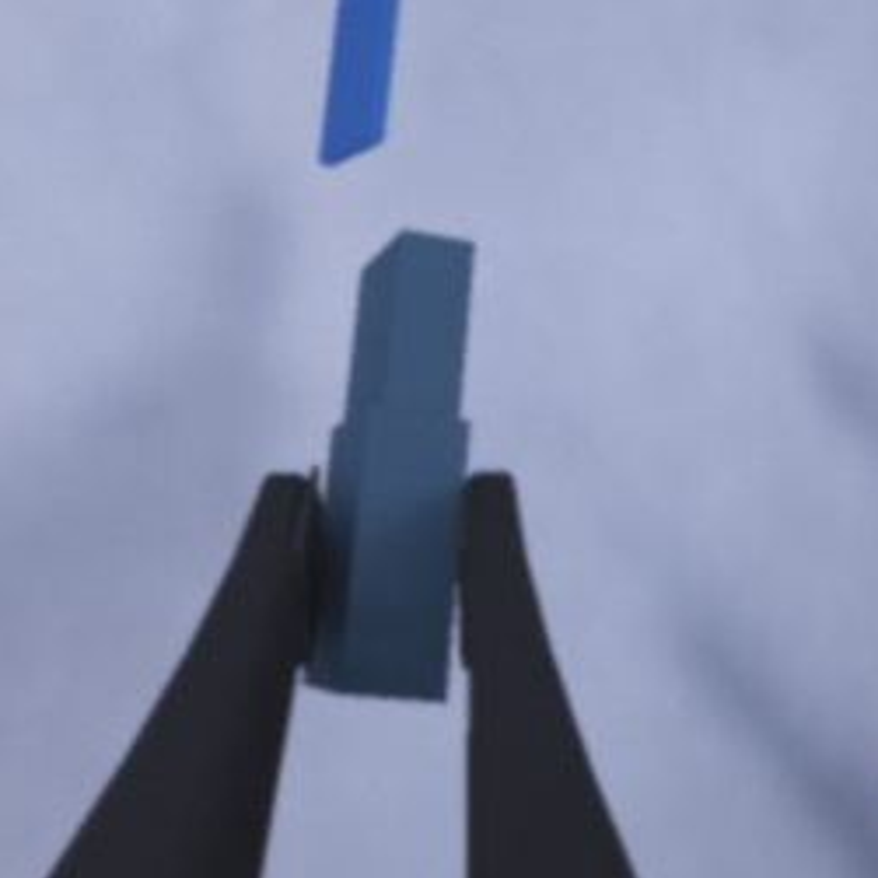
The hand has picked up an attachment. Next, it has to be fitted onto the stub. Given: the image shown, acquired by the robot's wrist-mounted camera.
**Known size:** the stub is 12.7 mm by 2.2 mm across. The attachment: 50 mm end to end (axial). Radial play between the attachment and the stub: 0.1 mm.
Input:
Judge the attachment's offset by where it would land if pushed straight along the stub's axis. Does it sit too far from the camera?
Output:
Yes.
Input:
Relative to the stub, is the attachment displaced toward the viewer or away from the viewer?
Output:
Away from the viewer
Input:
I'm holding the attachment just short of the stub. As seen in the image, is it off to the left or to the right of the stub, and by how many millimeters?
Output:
To the right, 9.1 mm
